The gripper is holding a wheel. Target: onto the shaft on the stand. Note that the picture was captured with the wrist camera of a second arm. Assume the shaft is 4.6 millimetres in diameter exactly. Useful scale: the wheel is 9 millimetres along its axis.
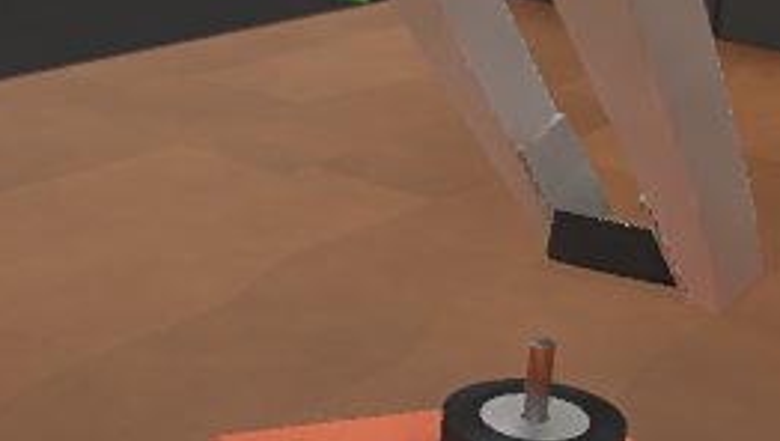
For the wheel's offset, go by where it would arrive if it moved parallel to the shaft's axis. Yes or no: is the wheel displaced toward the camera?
No
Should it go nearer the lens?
Yes
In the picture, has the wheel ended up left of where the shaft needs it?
No
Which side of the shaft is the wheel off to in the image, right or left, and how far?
Right, 16 mm
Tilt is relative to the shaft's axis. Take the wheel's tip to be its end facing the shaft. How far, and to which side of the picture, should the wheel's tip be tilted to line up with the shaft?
4° to the right
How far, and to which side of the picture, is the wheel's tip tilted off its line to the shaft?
4° to the left
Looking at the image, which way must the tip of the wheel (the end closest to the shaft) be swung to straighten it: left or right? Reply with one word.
right
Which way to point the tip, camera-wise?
Away from the camera.
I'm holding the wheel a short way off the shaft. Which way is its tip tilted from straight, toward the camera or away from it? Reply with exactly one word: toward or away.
toward
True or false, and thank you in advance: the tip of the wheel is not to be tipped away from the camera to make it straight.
False
